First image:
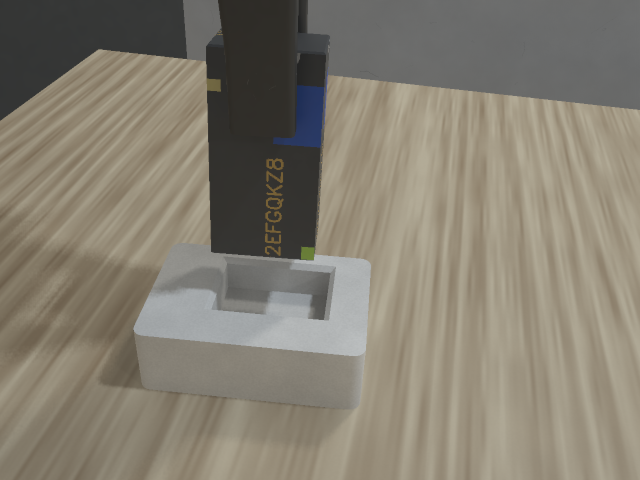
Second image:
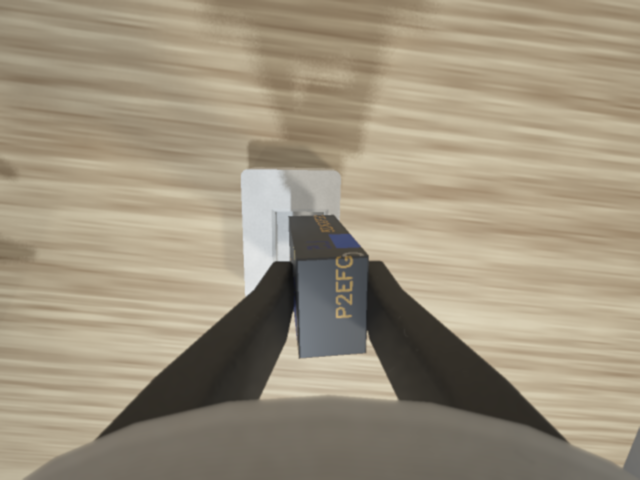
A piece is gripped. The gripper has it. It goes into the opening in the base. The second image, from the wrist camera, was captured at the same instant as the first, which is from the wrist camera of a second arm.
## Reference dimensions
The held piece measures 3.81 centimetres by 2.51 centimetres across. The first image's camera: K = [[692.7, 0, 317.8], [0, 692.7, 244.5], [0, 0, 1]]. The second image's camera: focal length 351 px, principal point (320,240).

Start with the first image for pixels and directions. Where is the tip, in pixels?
(266,241)

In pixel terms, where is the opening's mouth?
(273,286)

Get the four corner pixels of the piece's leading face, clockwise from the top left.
(224,222), (316,230), (312,260), (213,252)

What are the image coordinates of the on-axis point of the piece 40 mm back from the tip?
(268,143)

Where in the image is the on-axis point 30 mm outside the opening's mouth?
(273,222)

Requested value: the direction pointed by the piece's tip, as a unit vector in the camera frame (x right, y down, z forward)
[-0.05, 0.87, 0.50]

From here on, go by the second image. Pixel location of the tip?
(311,248)

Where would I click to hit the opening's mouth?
(299,246)

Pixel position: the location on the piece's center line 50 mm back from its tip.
(323,281)

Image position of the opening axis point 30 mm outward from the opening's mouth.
(298,262)

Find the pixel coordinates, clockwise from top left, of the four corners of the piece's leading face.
(289,217), (332,215), (332,278), (291,280)

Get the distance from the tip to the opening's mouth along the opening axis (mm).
16.5 mm

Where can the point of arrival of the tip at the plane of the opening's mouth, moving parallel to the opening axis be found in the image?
(311,241)

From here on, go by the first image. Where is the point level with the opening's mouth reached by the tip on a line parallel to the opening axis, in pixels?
(266,274)

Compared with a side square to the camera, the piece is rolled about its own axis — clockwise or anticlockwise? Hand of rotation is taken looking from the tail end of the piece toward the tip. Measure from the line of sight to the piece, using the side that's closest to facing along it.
clockwise

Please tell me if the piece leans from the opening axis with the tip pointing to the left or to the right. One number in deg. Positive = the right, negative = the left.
-1

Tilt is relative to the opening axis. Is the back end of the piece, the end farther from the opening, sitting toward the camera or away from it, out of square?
Away from it

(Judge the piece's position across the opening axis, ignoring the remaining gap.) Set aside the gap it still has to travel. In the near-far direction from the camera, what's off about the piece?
It's too far from the camera.

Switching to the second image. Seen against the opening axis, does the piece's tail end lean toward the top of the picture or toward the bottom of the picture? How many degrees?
down, 1°
